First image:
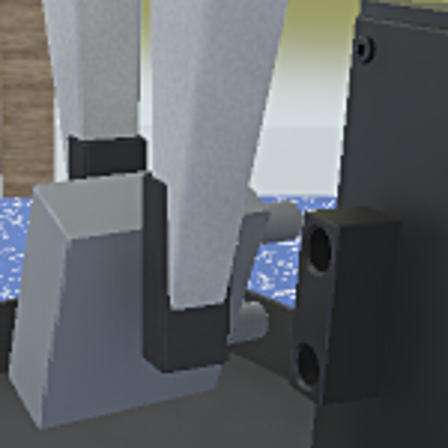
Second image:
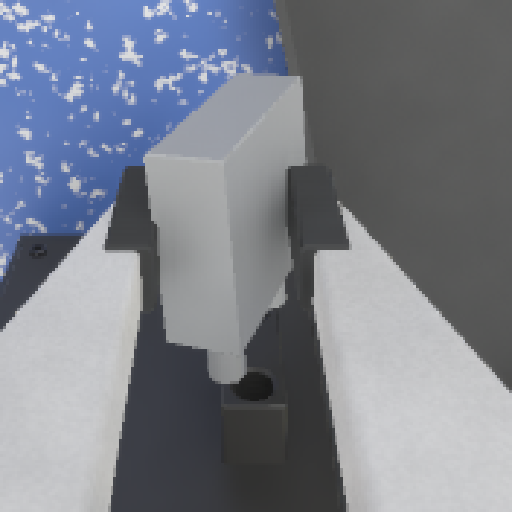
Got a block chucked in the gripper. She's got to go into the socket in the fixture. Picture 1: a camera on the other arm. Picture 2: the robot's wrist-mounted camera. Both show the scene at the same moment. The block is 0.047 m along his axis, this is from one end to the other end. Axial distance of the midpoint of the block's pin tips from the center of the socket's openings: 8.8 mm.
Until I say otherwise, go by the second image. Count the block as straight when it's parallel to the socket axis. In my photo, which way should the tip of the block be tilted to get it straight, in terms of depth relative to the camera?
Away from the camera
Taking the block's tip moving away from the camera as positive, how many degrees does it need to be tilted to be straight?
2°
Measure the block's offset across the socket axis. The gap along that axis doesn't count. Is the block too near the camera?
Yes
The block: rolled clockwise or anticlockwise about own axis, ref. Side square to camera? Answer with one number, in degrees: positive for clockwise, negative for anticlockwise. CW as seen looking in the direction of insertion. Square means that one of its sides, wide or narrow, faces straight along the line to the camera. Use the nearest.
24
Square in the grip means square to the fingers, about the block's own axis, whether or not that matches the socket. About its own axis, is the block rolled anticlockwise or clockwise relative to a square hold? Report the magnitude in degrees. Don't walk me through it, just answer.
22° clockwise
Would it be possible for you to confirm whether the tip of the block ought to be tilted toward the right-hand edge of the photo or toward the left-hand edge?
It ought to be tilted toward the left-hand edge.
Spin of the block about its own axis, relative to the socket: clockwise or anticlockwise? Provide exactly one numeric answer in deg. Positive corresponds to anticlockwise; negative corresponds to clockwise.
-22
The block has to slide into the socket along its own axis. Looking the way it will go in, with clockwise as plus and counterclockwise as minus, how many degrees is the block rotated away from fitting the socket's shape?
+22°
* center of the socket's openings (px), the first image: (311, 309)
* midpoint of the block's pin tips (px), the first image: (275, 271)
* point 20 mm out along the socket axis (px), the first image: (216, 321)
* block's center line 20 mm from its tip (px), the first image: (179, 288)
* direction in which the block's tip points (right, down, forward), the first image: [0.86, -0.20, 0.47]
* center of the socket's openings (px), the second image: (251, 344)
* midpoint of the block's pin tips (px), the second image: (250, 335)
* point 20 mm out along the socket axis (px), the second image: (252, 260)
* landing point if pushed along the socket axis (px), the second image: (249, 372)
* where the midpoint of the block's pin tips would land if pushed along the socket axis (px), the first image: (317, 267)
